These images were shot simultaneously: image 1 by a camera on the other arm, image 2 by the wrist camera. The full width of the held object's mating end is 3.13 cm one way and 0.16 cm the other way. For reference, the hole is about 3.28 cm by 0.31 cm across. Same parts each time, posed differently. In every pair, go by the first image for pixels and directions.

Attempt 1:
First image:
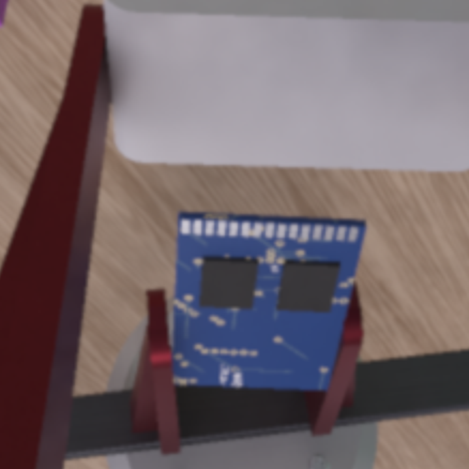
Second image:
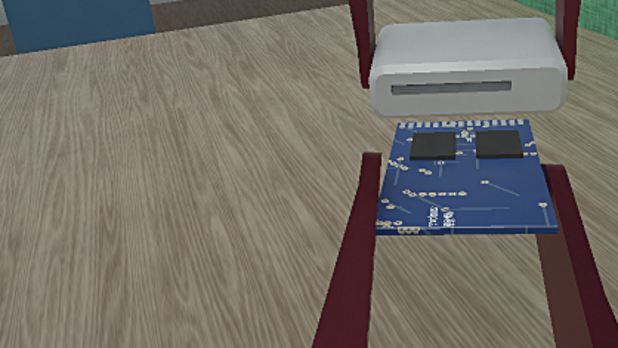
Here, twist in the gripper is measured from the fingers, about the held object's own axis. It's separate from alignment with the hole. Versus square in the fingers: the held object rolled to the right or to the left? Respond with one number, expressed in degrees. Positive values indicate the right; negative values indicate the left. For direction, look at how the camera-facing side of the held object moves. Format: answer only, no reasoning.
-7.4

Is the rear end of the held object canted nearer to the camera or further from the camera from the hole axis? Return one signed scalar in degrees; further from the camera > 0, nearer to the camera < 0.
-8.0

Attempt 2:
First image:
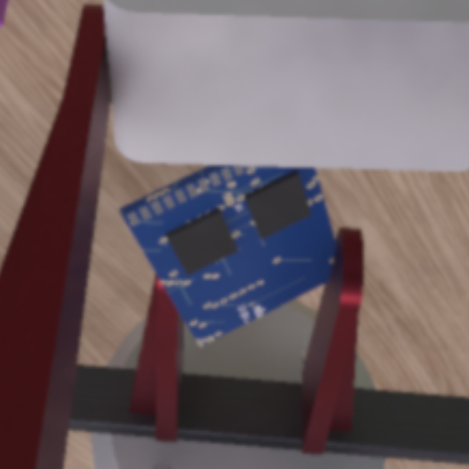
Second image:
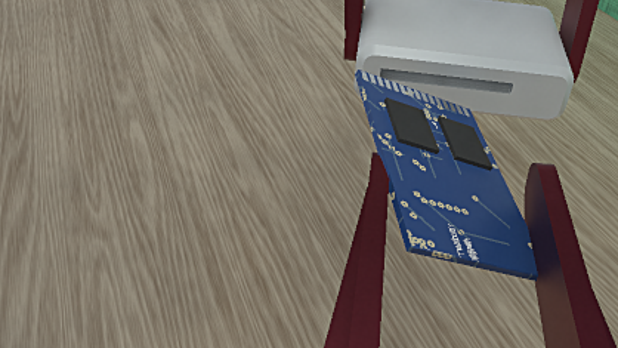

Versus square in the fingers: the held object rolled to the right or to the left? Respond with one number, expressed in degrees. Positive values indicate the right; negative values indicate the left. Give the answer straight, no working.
26.5

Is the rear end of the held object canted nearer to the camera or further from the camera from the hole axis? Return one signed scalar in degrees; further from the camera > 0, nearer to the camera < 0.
2.6

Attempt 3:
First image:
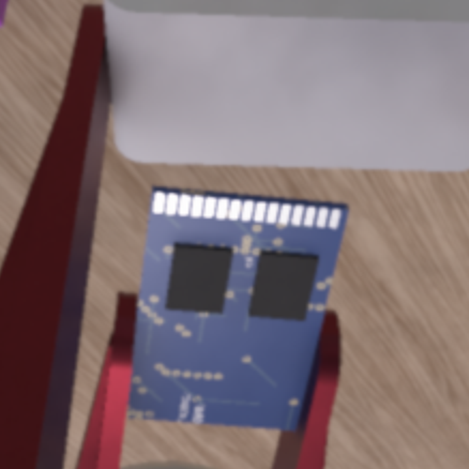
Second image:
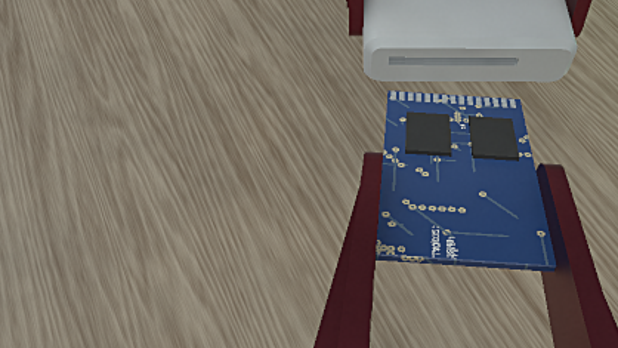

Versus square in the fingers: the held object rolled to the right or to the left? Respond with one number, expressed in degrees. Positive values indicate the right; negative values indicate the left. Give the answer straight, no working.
0.0

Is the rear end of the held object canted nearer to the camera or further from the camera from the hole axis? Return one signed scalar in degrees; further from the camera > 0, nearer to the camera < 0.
-19.4

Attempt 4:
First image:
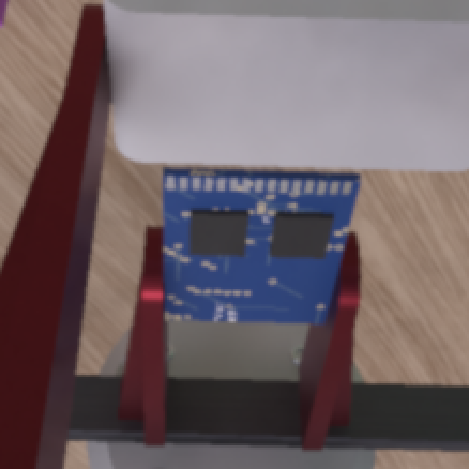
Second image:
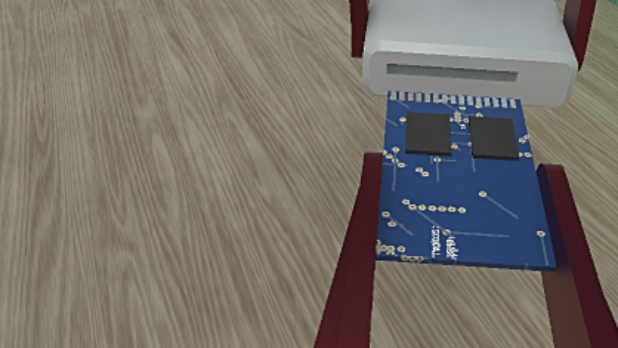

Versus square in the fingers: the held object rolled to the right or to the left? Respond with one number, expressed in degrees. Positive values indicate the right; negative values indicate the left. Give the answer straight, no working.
0.0

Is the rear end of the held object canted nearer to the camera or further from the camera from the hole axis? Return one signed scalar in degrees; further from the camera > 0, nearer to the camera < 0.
0.0
